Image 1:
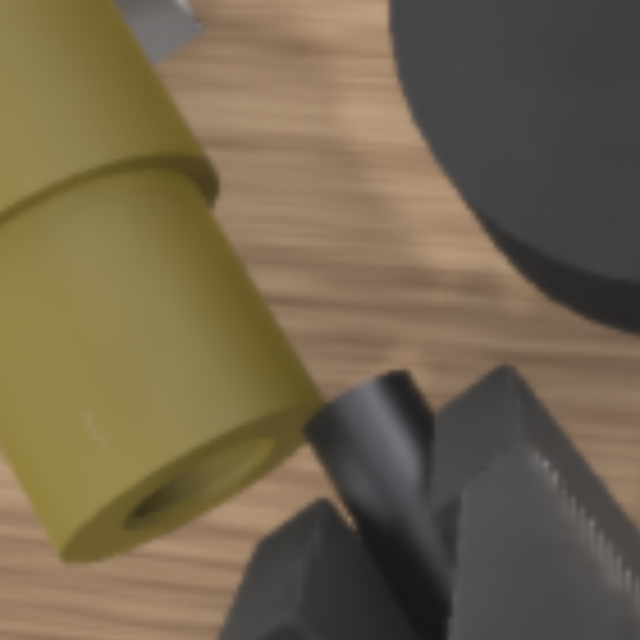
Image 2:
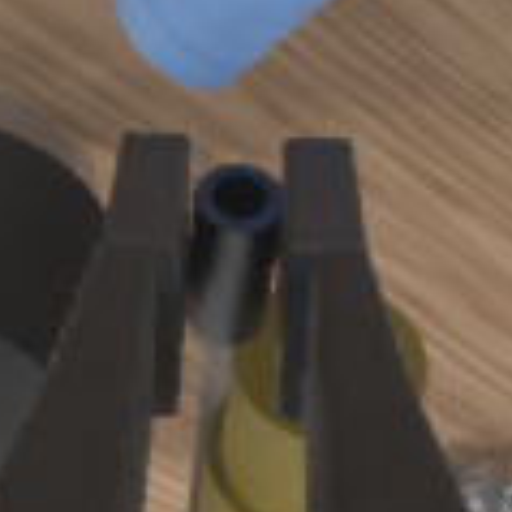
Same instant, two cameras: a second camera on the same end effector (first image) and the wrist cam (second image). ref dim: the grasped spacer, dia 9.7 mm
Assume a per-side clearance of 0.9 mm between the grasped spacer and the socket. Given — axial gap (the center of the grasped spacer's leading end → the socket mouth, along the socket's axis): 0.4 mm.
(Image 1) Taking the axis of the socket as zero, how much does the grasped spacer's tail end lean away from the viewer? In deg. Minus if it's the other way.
-2
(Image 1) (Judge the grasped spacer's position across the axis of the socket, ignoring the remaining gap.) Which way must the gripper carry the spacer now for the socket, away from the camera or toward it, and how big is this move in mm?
Toward the camera, 1.9 mm.
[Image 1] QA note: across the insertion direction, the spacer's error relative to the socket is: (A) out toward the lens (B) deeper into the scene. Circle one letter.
B
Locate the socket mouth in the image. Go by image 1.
(199, 484)
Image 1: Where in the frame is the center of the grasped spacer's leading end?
(356, 403)
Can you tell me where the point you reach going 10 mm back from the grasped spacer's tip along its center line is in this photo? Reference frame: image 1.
(420, 513)
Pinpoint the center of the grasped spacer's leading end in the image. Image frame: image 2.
(225, 312)
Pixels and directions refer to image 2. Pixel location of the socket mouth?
(330, 358)
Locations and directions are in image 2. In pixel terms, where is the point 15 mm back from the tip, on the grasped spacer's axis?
(234, 236)
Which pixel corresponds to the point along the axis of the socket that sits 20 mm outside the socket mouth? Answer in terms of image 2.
(353, 252)
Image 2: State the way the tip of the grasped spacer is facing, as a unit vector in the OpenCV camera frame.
[-0.05, 0.60, 0.80]
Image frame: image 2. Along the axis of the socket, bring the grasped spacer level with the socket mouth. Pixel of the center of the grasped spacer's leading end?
(224, 313)
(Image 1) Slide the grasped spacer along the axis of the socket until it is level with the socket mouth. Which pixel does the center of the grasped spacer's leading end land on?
(354, 399)
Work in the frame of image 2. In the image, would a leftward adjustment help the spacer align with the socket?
No
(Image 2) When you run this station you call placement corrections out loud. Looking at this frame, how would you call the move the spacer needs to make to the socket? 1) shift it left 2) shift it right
2
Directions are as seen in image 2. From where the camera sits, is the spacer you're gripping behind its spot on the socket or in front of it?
Behind
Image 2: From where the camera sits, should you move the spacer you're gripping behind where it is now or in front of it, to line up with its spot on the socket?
In front
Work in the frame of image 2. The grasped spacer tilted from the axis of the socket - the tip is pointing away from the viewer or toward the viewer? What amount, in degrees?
2° away
